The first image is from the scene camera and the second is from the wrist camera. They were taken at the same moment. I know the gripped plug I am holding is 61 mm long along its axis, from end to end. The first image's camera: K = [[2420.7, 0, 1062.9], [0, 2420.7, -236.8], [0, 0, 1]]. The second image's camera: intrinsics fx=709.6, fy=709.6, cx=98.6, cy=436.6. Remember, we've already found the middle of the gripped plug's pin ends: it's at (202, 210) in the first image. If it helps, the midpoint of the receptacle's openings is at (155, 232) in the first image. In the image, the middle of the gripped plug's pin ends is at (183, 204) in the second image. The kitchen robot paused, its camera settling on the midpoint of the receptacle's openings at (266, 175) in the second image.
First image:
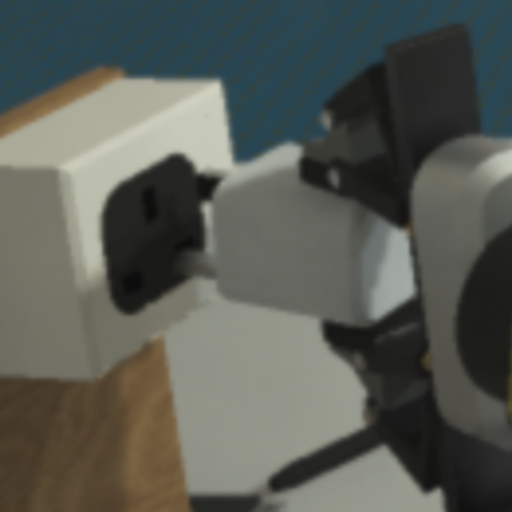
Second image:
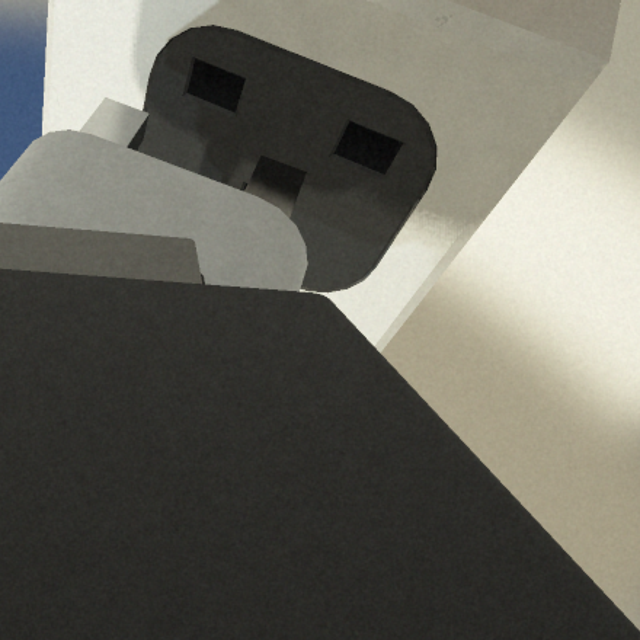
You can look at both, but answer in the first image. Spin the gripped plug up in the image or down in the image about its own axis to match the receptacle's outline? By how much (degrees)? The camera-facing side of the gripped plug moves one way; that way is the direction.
0°
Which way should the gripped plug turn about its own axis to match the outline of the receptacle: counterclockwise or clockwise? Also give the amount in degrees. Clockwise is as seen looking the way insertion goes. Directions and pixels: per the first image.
0°
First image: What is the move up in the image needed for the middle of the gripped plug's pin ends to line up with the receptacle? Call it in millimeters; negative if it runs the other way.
-6.2
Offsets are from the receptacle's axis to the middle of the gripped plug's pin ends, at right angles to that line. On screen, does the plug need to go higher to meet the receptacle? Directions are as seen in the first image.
No
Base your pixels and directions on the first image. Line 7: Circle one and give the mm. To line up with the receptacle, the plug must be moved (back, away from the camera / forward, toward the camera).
Forward, toward the camera, 7.0 mm
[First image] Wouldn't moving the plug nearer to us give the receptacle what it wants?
Yes
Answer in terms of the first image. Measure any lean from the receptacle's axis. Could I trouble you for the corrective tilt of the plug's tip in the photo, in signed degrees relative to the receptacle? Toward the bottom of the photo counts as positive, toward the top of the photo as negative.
+7°
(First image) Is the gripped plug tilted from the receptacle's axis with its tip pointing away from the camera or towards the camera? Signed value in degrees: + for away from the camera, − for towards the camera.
+1
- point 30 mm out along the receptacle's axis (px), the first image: (253, 236)
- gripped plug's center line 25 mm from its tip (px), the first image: (281, 225)
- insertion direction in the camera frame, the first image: [-0.96, 0.02, 0.28]
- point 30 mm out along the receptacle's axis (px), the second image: (188, 316)
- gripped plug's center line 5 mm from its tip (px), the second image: (173, 223)
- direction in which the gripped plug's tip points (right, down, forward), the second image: [0.36, -0.74, 0.57]
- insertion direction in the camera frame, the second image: [0.44, -0.76, 0.48]
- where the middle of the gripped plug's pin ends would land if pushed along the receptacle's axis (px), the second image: (206, 168)
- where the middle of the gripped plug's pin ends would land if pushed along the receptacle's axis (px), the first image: (174, 209)
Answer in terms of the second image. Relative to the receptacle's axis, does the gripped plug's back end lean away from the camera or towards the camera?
towards
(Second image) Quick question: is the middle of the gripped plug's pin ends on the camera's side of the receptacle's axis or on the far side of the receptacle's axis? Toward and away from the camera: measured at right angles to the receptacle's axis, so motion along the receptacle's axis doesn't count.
far side
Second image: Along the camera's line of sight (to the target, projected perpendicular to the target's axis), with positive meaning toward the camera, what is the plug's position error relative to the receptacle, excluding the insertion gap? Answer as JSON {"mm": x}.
{"mm": -4.4}
